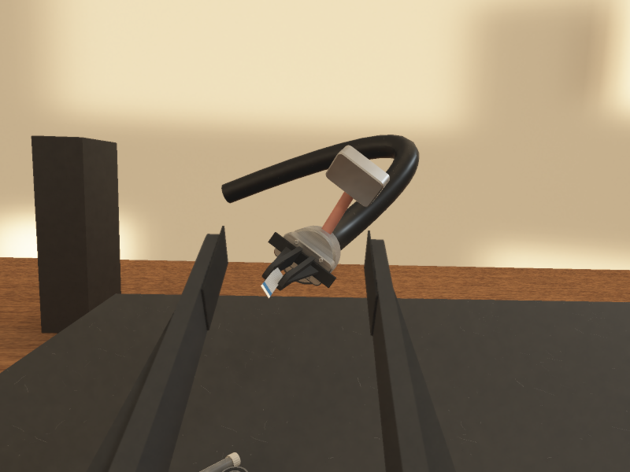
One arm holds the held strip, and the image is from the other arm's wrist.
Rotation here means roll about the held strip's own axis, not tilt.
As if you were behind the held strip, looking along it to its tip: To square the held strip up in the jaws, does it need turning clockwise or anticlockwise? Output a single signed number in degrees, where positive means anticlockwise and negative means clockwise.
-25

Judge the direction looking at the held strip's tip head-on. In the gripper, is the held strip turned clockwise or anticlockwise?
Clockwise

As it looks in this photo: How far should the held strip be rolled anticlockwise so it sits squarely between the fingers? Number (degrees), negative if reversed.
25

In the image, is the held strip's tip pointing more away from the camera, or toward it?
Toward
